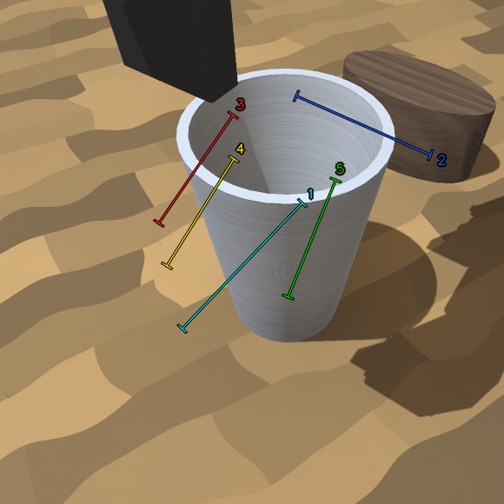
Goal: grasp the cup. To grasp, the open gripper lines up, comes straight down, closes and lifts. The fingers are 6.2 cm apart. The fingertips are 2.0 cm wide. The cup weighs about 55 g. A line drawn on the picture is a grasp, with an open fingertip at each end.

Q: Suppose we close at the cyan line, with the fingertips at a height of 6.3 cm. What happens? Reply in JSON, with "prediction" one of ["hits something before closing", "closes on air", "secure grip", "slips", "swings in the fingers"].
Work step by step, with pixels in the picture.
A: Open fingertips: (182, 328) and (302, 203)
Way in: clear.
The fingers overlap it by 3.0 cm from their tips.
Width at the pads: 1.1 cm
Once gripped, the pads press on it about 10° from head-on.
Weight: about 55 g
Center of mass: (286, 231), 2.9 cm horizontally from the middle of where it's gripped
The pads can hold that.
Answer: {"prediction": "secure grip"}
